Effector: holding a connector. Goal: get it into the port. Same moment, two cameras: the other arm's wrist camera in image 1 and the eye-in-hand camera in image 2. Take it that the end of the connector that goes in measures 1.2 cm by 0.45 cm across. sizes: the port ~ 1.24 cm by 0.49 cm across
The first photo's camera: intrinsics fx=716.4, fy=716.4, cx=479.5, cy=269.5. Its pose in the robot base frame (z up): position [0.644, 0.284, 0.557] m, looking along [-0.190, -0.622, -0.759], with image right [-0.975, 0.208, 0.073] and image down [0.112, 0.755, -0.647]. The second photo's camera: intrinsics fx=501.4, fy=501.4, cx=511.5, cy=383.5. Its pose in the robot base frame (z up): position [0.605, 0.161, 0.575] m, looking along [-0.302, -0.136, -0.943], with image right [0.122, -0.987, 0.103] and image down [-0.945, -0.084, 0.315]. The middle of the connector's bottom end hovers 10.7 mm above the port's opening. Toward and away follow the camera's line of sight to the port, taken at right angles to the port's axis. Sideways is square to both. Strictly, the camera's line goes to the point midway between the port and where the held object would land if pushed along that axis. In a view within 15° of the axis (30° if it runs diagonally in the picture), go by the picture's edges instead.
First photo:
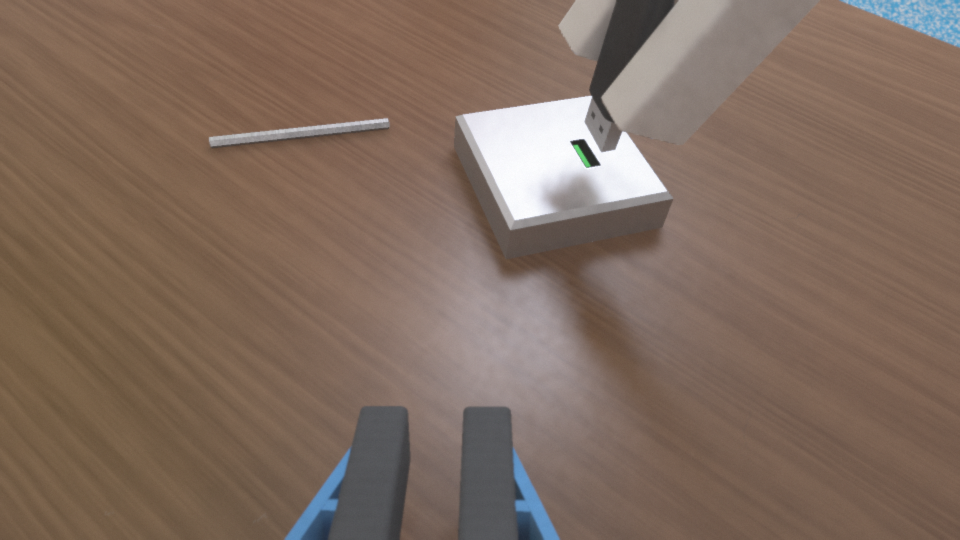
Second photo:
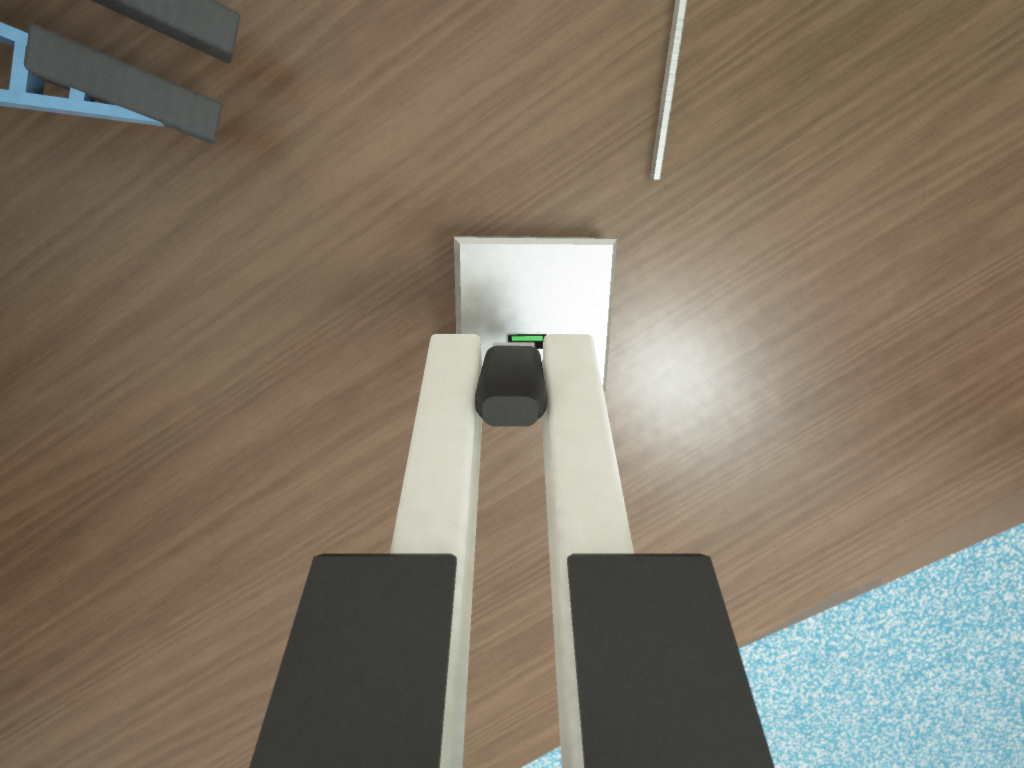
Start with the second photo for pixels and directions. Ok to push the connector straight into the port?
No. Swing the connector's rear end 6° right and 3° away from the camera, pivoting on its tip. Move the connector 4.8 mm right and 2.7 mm away from the camera. Then push it straight in.

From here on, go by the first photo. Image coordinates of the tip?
x=599, y=136

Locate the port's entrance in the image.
x=585, y=153

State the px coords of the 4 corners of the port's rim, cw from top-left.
x=569, y=141, x=584, y=138, x=601, y=165, x=586, y=168

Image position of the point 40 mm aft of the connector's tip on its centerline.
x=642, y=11

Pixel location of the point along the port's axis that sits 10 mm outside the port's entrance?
x=591, y=125

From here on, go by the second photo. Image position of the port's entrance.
x=527, y=341

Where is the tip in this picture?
x=513, y=349

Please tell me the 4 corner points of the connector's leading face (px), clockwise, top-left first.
x=493, y=342, x=534, y=342, x=534, y=357, x=493, y=357

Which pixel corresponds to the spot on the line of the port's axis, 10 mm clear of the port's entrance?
x=531, y=349

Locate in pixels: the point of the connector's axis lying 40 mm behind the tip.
x=511, y=395

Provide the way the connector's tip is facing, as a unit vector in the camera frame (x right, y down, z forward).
[0.02, -0.31, 0.95]

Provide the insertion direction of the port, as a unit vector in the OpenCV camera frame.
[-0.10, -0.32, 0.94]

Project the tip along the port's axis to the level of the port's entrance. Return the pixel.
x=510, y=341

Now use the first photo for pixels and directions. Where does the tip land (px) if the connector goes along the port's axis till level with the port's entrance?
x=592, y=165
